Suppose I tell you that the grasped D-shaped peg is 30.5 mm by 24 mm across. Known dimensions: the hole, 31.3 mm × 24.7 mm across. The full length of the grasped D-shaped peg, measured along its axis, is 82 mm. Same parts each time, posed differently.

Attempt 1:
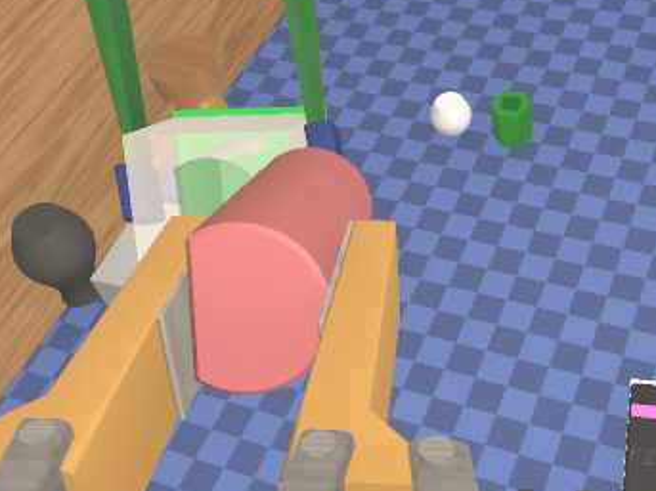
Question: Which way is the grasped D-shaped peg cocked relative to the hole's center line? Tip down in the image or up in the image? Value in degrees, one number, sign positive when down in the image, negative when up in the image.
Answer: 0
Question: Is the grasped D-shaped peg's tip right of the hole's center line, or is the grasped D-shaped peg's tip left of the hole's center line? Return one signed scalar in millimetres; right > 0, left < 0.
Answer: 29.3
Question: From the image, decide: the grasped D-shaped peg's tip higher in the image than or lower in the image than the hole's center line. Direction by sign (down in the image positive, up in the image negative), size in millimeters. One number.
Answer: -5.5
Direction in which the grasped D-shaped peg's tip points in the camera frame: [0.01, -0.26, 0.97]

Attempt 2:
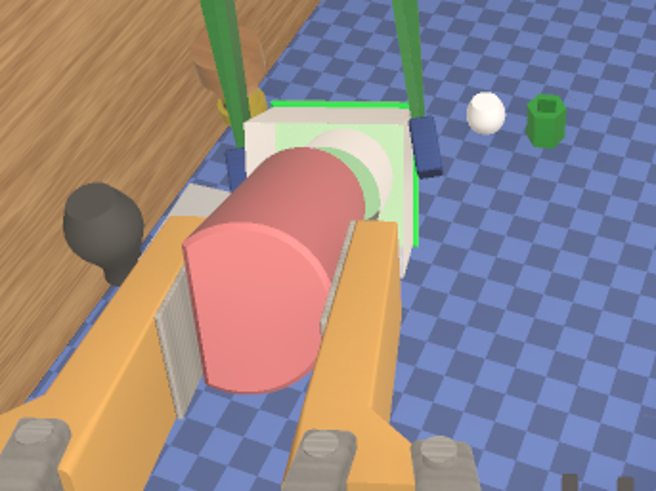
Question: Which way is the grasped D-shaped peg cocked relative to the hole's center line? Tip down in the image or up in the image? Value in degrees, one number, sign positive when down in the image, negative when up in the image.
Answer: 0
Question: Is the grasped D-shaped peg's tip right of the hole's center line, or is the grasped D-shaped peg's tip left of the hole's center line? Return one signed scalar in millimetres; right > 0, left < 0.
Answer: -0.4
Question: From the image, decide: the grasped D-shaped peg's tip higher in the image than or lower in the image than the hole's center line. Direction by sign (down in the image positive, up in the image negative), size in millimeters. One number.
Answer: -4.9
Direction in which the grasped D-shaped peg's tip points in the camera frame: [-0.02, -0.26, 0.97]

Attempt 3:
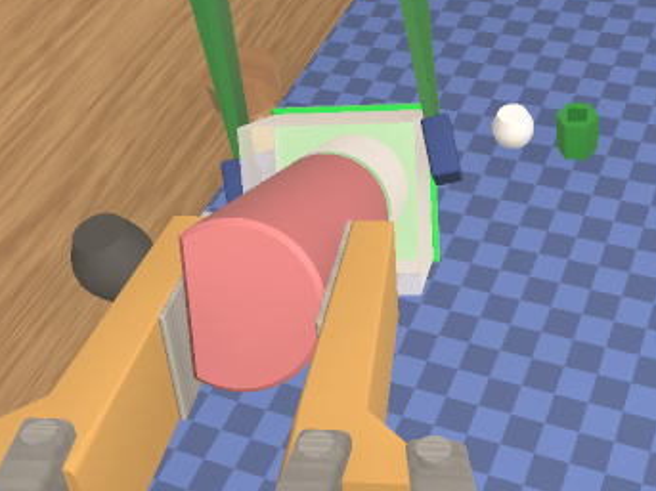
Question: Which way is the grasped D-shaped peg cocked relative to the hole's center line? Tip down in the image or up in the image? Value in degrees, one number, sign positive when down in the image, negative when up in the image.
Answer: 0
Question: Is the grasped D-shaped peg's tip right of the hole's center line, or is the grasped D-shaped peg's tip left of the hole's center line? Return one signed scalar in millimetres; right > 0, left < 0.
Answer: -0.2
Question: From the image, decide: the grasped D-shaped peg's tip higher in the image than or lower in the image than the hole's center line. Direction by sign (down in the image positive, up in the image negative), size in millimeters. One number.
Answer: -0.2
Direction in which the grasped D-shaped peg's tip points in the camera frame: [0.07, -0.23, 0.97]
